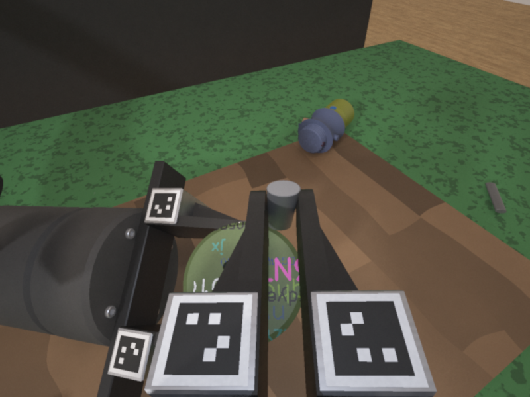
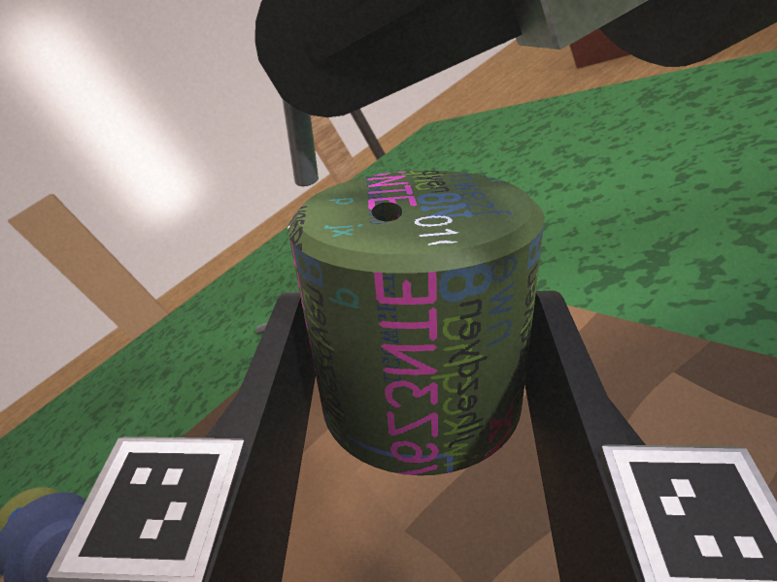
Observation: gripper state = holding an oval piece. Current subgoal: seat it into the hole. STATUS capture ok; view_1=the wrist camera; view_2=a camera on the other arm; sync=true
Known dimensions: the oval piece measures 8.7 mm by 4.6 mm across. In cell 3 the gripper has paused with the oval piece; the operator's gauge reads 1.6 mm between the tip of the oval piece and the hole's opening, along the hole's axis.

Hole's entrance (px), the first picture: (235,266)
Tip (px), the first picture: (279,224)
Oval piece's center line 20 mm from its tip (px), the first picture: (281,208)
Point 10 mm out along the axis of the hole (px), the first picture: (230,262)
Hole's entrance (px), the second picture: (386,211)
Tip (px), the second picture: (306,180)
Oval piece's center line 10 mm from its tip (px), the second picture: (299,127)
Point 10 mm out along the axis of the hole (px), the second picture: (382,151)
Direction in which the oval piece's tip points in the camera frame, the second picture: [0.05, 0.88, 0.47]
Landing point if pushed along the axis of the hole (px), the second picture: (308,188)
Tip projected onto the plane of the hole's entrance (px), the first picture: (279,225)
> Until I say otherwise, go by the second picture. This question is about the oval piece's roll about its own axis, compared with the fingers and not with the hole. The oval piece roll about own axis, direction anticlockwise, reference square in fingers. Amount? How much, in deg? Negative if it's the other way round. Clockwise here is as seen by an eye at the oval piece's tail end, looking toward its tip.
-2
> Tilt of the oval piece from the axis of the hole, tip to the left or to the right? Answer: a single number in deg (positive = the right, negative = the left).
-1
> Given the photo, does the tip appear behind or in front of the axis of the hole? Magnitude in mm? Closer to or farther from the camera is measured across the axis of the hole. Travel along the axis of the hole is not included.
Behind, 17 mm
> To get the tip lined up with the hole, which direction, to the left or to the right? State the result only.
Right
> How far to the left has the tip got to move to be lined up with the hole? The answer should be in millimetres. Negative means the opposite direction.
-14
